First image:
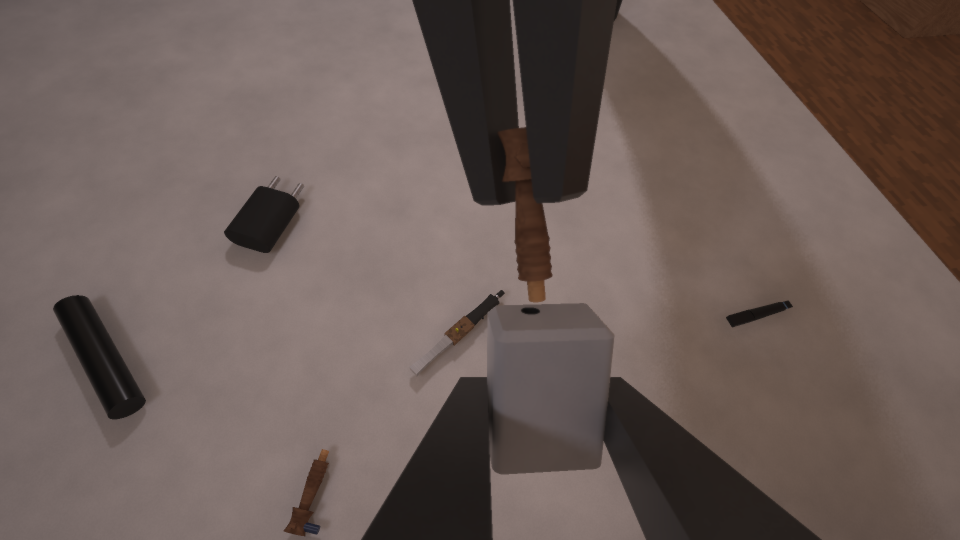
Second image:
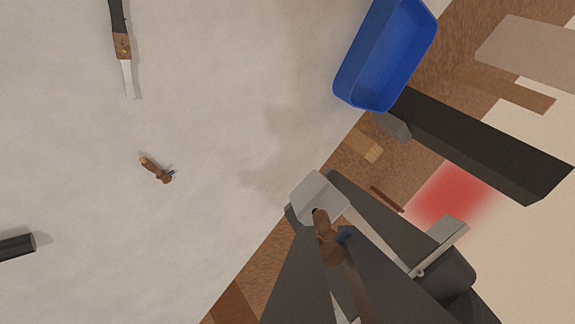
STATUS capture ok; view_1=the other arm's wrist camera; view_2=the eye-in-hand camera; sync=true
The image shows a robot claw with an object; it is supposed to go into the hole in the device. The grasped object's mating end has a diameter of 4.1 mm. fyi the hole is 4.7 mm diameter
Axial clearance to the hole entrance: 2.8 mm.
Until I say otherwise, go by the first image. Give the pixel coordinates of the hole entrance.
(530, 310)

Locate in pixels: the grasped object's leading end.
(537, 299)

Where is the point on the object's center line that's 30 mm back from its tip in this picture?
(525, 172)

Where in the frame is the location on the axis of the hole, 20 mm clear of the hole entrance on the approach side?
(533, 229)

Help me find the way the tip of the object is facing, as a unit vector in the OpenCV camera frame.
[0.11, 0.97, 0.23]

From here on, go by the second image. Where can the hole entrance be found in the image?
(315, 212)

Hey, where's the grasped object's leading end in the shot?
(319, 212)

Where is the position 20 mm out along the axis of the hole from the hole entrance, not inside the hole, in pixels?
(325, 228)

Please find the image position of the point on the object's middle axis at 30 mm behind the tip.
(327, 241)

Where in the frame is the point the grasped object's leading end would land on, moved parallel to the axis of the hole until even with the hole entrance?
(317, 210)

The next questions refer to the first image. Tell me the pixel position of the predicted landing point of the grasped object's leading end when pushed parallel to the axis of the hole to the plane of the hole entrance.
(536, 310)

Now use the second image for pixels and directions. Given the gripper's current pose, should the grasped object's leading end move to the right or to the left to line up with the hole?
left

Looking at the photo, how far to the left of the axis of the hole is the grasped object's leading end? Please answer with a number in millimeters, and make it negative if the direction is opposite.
-1.1

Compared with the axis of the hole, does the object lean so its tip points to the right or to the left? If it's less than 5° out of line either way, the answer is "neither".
right

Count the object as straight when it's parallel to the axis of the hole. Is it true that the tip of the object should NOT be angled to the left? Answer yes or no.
no

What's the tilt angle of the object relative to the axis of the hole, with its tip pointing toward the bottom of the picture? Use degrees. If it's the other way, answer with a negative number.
-2

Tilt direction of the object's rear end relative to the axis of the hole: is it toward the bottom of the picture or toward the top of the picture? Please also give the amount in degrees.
down, 2°

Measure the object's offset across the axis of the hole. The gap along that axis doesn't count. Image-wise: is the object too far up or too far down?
Too far up

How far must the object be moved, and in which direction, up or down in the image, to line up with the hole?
1.1 mm down
